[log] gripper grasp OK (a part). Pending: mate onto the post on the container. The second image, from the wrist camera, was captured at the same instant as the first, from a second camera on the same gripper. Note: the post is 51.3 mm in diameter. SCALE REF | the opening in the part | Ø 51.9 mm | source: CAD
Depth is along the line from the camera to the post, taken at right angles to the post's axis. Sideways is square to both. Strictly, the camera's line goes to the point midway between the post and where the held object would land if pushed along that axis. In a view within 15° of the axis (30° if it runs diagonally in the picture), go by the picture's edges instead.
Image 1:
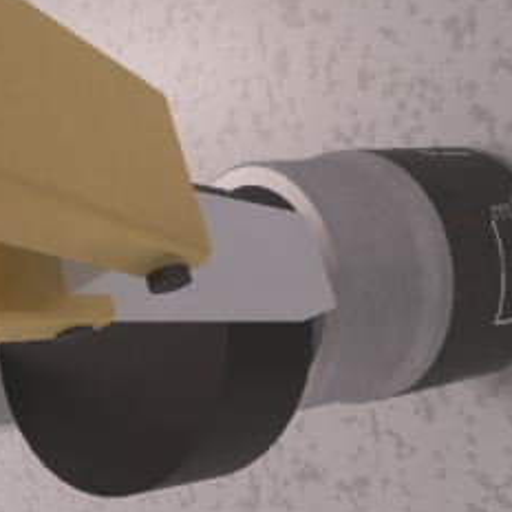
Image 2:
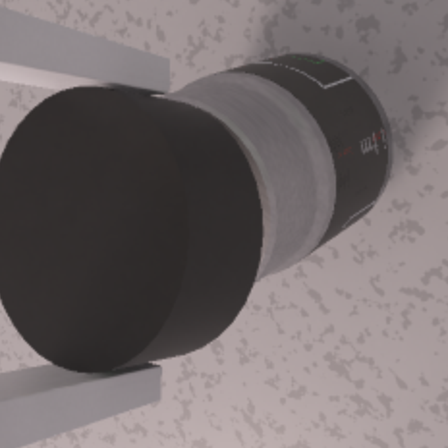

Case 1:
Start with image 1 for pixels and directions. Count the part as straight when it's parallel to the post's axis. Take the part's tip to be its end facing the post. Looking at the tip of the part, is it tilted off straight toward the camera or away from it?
Away
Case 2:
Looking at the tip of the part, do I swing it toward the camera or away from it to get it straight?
Toward
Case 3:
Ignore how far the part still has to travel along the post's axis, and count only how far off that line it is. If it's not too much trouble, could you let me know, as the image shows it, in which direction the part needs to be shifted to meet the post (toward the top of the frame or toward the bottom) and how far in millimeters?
Toward the top of the frame, 6.3 mm
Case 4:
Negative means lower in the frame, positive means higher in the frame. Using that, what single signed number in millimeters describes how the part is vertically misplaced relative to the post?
-6.3 mm
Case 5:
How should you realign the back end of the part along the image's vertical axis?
Tilt it down
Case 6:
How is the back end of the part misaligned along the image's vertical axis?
Tilted up
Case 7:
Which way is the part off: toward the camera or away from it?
Toward the camera, 1.5 mm.
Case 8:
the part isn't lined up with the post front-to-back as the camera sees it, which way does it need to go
back, away from the camera
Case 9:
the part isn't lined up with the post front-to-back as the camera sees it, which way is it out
forward, toward the camera
